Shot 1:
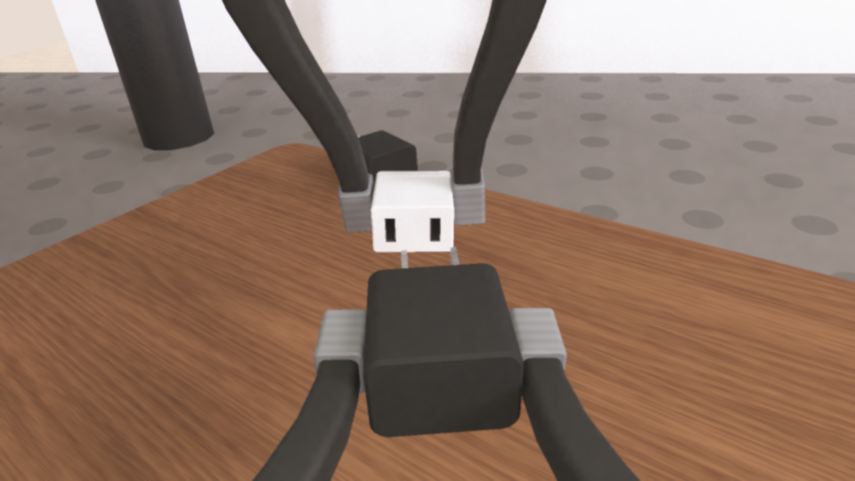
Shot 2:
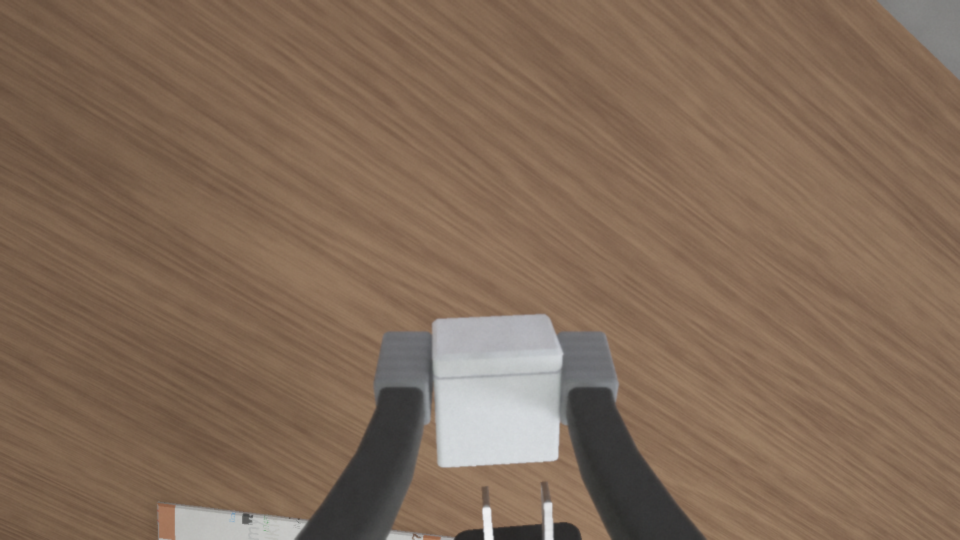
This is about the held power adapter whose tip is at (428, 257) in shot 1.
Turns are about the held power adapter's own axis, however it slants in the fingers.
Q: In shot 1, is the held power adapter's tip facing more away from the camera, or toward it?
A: Away
